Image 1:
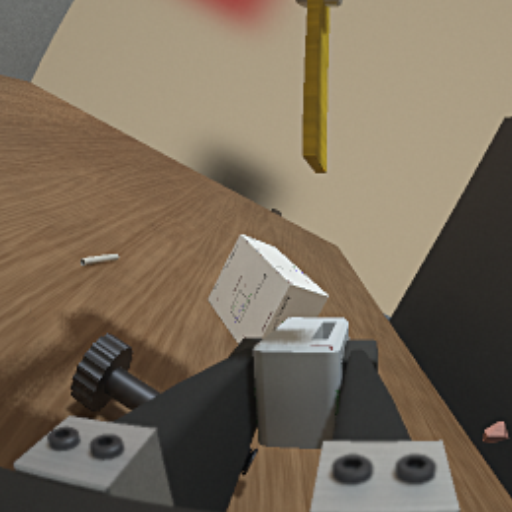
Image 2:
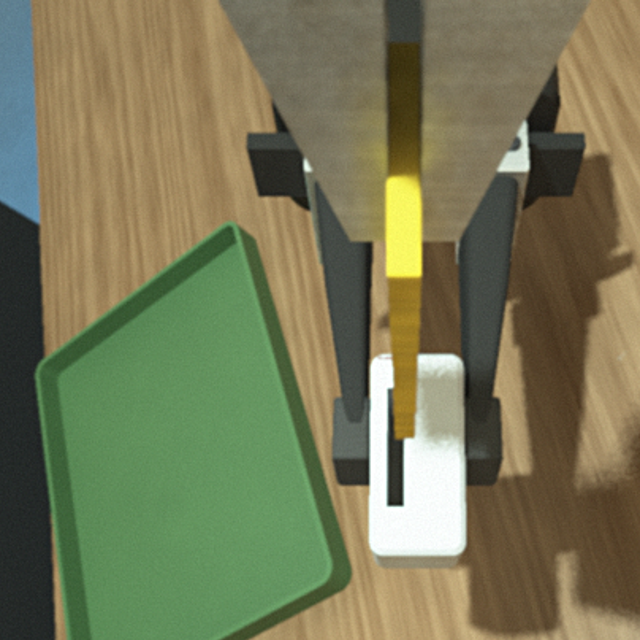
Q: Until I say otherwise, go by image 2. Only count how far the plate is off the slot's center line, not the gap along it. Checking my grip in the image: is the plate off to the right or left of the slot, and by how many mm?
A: Right, 2.5 mm
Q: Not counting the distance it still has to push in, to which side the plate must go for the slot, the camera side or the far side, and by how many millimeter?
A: To the camera side, 2.9 mm.
